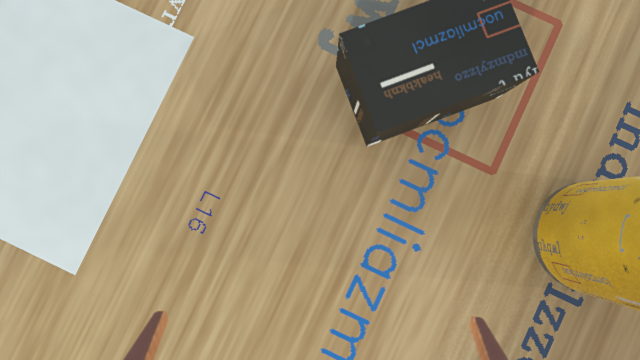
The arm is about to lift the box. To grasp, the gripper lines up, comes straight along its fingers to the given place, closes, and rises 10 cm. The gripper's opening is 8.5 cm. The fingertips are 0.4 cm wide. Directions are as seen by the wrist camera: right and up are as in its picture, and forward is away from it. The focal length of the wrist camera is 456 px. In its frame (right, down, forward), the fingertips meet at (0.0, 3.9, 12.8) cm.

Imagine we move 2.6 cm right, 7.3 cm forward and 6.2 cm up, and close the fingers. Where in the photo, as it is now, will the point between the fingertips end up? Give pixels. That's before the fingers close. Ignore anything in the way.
(378, 127)

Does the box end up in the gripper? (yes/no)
no

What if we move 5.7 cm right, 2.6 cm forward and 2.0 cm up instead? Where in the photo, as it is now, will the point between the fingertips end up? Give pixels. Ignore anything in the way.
(487, 236)

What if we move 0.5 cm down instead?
(318, 334)

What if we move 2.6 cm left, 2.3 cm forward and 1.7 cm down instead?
(239, 348)

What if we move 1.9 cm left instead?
(250, 318)
